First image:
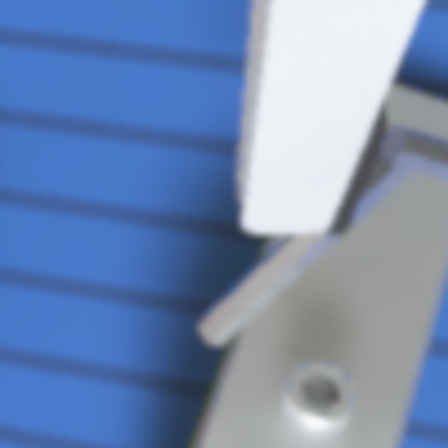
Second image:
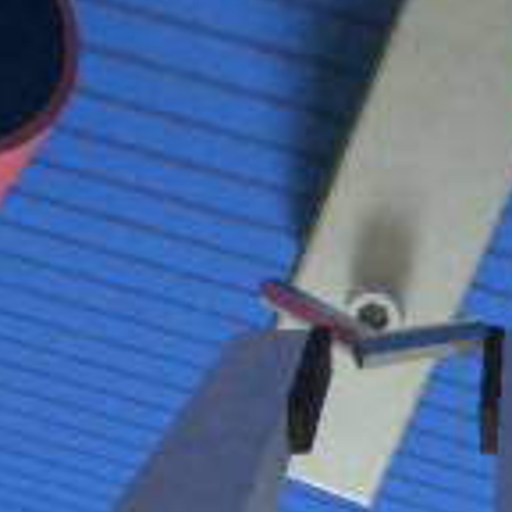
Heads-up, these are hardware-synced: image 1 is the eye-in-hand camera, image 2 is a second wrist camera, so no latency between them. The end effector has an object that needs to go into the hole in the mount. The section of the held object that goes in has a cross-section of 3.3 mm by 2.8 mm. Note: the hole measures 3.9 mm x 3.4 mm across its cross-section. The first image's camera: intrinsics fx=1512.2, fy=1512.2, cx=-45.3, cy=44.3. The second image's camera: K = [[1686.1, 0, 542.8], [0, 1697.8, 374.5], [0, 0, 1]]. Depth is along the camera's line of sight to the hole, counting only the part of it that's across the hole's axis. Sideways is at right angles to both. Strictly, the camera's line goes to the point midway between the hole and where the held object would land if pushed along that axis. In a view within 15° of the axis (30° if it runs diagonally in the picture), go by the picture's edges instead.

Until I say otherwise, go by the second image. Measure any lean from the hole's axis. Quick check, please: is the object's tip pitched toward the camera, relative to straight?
No

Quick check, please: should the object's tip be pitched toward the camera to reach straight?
Yes

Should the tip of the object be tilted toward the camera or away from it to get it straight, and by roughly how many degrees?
Toward the camera, 18.6°

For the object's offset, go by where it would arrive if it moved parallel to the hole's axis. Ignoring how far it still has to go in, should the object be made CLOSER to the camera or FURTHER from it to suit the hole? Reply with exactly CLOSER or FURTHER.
FURTHER

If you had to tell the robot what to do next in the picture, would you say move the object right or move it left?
I'd say move it right.

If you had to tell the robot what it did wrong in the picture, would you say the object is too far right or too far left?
I'd say it's too far left.

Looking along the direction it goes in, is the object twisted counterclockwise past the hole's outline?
Yes.

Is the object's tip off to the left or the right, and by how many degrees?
The left, 22.3°

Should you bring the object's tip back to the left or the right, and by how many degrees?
The right, 22.3°
